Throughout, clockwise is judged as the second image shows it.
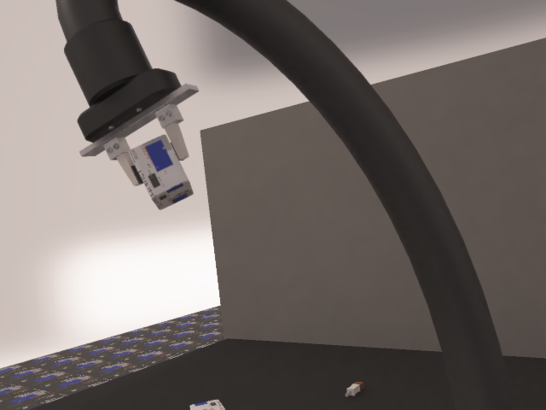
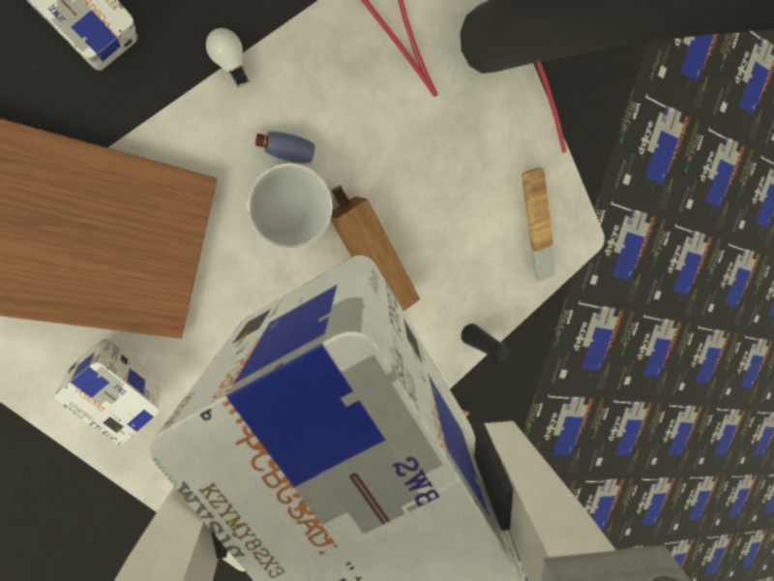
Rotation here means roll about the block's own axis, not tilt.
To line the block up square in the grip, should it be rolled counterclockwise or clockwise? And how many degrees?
27 deg clockwise
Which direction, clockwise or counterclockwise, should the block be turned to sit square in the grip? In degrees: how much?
27 deg clockwise
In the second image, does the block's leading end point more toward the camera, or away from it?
away
